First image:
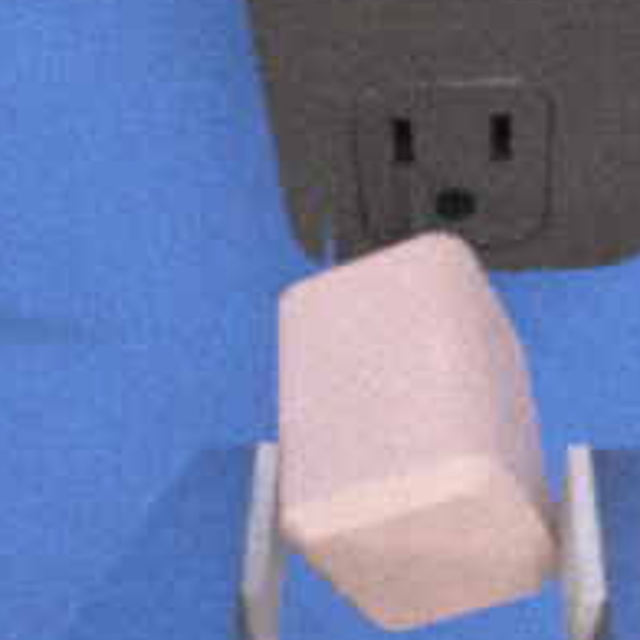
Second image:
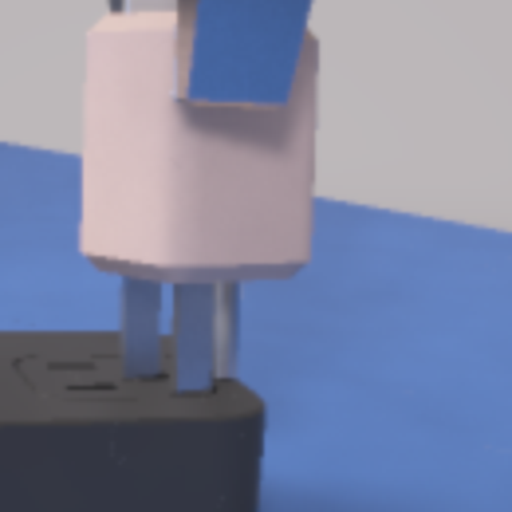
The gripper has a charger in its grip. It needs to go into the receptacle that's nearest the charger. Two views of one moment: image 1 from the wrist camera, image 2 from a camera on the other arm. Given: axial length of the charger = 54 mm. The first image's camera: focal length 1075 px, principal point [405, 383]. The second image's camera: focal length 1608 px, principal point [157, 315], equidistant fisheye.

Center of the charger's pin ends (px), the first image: [395, 234]
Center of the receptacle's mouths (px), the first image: [453, 171]
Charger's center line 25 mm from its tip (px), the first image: [408, 367]
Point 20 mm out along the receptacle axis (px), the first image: [455, 276]
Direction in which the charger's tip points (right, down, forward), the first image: [-0.07, -0.76, 0.65]
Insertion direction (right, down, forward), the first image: [0.01, -0.77, 0.64]
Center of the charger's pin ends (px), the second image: [191, 382]
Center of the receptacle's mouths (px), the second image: [113, 376]
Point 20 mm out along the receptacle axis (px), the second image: [120, 246]
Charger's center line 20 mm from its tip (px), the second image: [196, 247]
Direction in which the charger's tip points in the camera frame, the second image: [-0.03, 0.99, 0.13]
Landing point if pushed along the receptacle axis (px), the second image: [191, 389]
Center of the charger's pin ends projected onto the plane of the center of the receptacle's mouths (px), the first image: [395, 228]

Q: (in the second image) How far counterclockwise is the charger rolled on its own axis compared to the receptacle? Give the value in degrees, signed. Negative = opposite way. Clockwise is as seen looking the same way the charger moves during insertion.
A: 20

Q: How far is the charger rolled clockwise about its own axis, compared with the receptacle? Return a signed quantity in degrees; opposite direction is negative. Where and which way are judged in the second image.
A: -20

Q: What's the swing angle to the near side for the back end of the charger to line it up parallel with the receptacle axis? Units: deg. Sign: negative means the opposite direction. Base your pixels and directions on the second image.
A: 5

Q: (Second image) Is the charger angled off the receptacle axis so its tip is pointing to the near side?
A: Yes

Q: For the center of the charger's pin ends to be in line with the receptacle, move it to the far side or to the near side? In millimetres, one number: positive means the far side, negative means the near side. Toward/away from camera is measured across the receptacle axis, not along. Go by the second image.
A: 5

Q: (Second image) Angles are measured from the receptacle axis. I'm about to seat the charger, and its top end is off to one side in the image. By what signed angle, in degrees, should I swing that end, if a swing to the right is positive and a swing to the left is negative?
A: 2°
